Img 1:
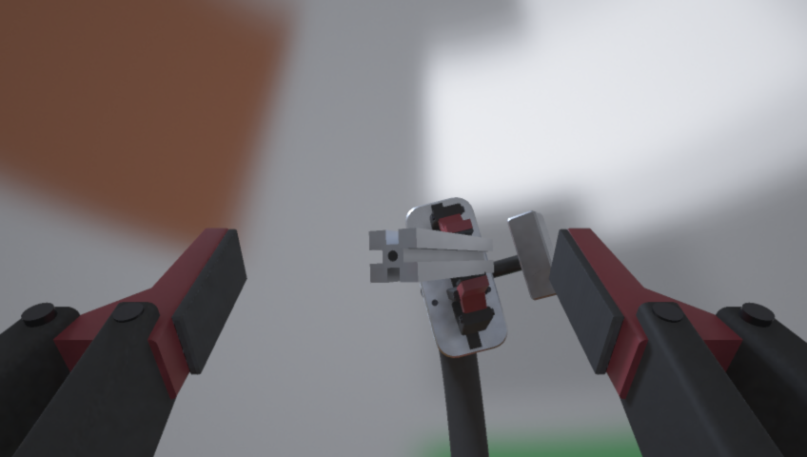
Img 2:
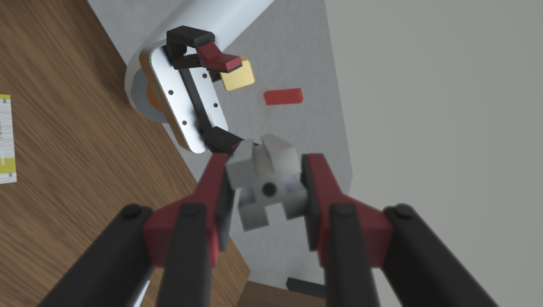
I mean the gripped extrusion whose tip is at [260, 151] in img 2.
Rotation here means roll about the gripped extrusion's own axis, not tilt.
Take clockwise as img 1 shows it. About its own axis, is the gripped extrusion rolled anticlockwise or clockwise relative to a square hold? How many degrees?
Clockwise, 14°
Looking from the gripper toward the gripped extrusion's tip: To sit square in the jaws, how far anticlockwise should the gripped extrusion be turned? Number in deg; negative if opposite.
-14
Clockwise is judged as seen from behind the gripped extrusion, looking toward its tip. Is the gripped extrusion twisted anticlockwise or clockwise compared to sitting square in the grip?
Anticlockwise
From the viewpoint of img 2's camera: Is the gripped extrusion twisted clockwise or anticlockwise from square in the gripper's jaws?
Anticlockwise
